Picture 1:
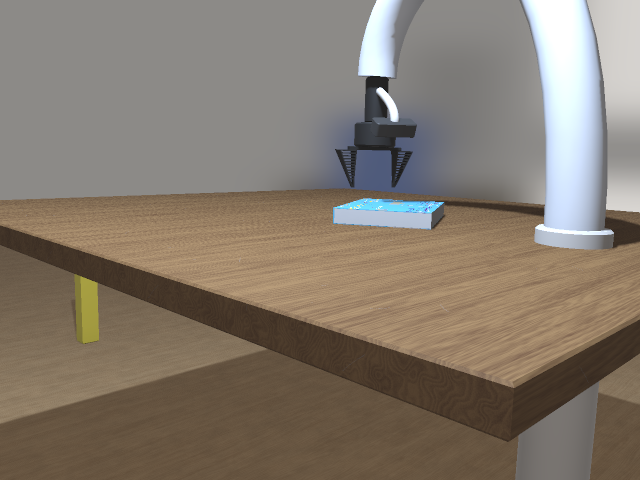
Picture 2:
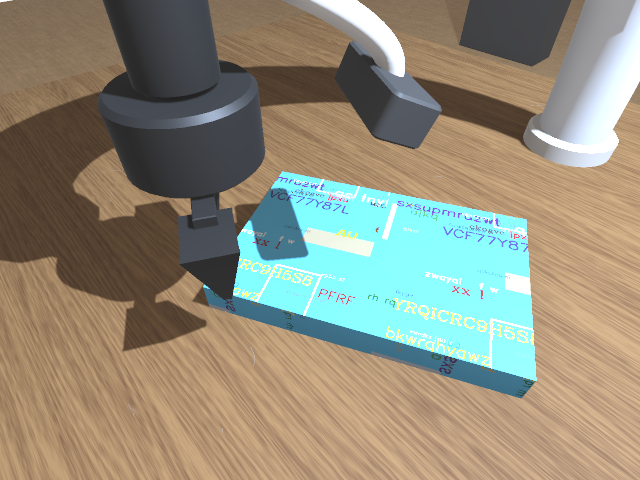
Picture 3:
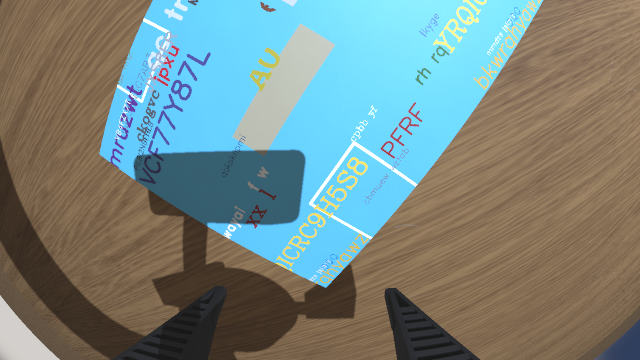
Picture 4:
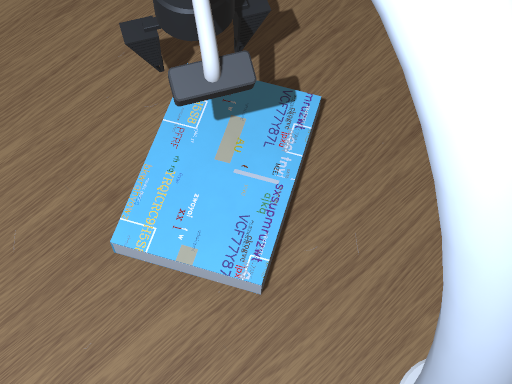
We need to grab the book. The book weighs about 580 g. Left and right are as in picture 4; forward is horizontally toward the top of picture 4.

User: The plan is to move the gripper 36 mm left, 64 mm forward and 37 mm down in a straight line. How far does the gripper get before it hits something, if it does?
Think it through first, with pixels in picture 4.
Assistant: Path of the gripper's tip: (199, 60) to (171, 35)
Height above the table: 45 mm to 8 mm
Nothing is in the way.
Answer: All the way
